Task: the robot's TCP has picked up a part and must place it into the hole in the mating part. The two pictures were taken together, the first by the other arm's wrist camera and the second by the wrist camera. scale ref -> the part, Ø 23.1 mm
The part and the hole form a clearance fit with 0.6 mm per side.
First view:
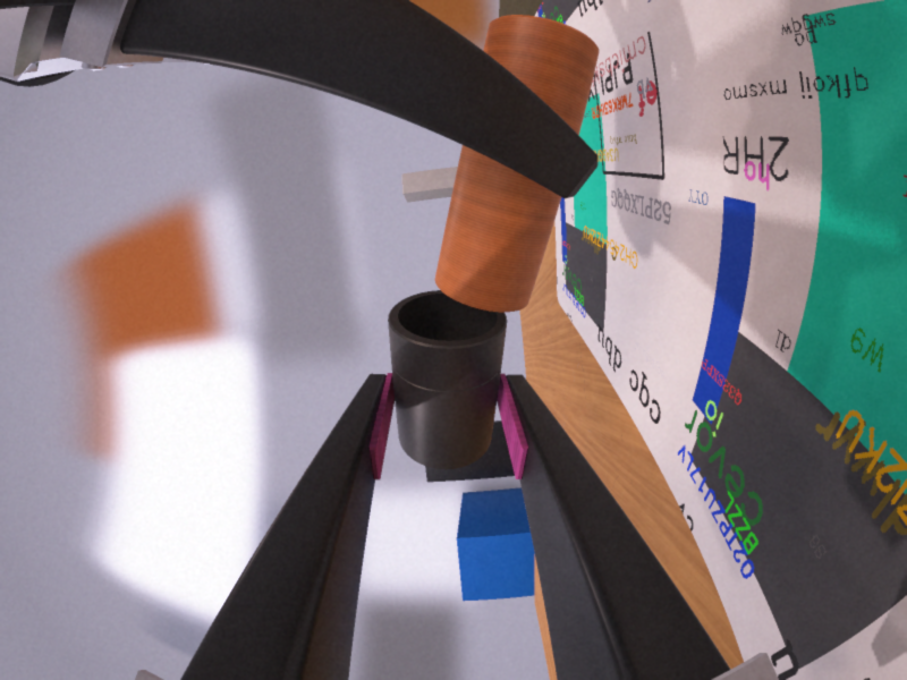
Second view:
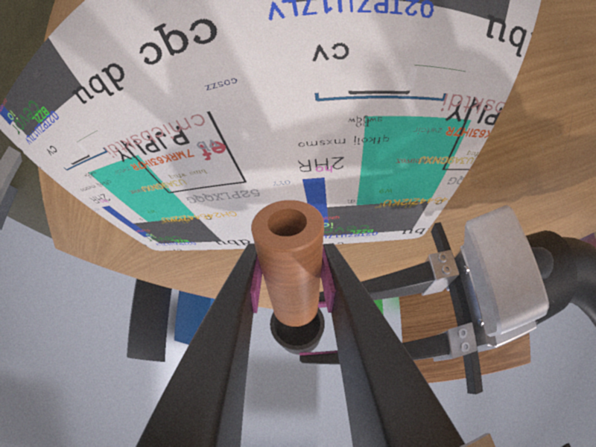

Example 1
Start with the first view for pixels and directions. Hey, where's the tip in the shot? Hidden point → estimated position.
(482, 287)

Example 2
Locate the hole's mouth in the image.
(447, 314)

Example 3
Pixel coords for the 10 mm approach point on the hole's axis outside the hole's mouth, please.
(448, 276)

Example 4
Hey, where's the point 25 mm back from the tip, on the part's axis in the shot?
(508, 185)

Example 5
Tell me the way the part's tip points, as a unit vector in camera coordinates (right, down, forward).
[-0.19, 0.83, 0.53]

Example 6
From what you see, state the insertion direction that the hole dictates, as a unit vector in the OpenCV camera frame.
[-0.02, 0.85, 0.53]

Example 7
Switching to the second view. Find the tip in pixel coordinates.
(295, 305)

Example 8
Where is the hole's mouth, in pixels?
(297, 323)

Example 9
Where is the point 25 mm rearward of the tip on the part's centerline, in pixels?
(292, 280)

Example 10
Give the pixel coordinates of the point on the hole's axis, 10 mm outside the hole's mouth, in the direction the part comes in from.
(296, 319)

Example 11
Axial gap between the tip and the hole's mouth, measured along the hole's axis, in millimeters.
7.1 mm

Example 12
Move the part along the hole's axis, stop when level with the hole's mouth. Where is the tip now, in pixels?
(296, 308)

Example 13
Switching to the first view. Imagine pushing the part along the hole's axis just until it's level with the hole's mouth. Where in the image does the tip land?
(480, 313)

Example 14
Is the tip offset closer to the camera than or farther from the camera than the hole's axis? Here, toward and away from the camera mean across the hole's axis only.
Farther

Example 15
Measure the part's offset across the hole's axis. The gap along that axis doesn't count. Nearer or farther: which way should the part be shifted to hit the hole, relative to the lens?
Nearer

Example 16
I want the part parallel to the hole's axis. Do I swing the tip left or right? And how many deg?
10.0 degrees right

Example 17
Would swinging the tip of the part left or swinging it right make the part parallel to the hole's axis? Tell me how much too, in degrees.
10.0 degrees right

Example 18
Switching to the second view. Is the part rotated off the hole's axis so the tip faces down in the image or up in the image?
Down

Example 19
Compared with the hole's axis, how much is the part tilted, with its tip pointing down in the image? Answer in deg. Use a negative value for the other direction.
10.0

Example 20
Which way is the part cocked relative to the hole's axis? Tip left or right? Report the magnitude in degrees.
0.4 degrees left
